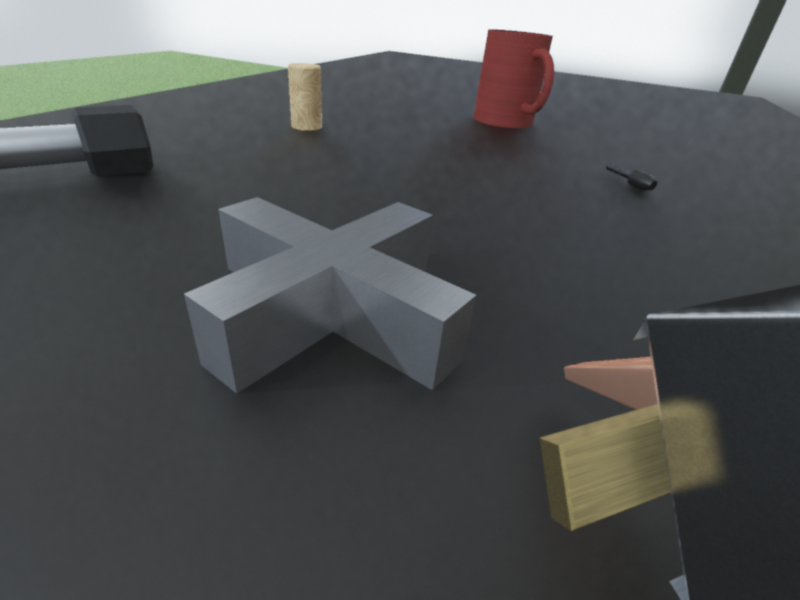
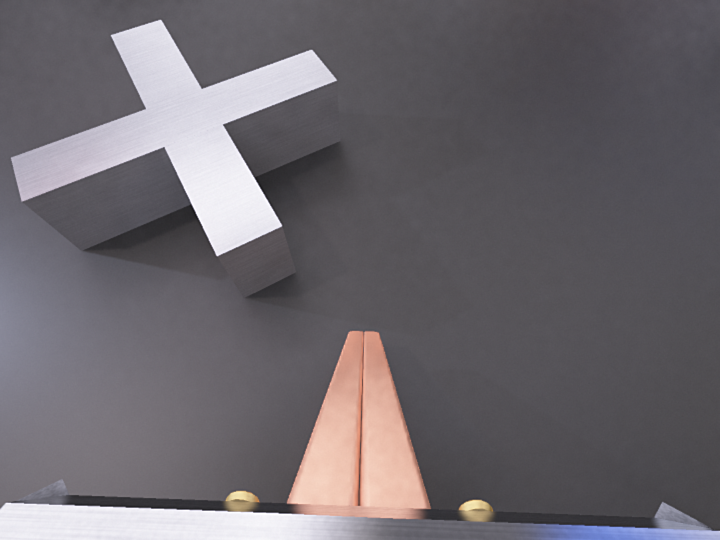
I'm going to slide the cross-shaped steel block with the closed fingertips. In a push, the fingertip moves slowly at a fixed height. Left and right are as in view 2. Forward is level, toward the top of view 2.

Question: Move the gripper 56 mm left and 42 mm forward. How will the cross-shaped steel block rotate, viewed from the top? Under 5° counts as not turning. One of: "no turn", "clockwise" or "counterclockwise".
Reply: clockwise
